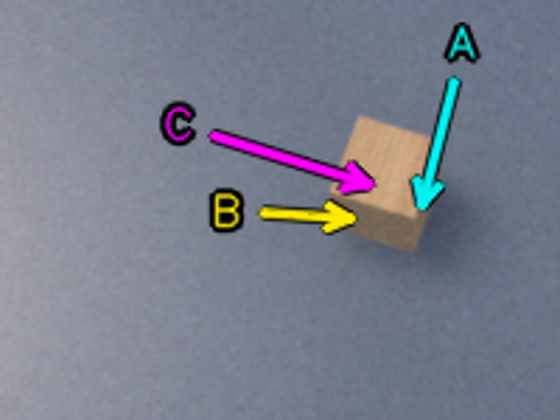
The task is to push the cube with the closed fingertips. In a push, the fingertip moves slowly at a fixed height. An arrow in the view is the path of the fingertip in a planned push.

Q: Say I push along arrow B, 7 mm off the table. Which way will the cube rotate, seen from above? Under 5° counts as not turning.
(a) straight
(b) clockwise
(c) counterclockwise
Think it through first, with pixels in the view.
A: The push goes from (264, 212) to (350, 218).
In the view, it goes mostly right.
The center of mass is at (386, 185). Projected to the push's height, it's at (387, 194).
The push's line passes below the center of mass.
Pushing right, below the center of mass, turns it counterclockwise.
Answer: c
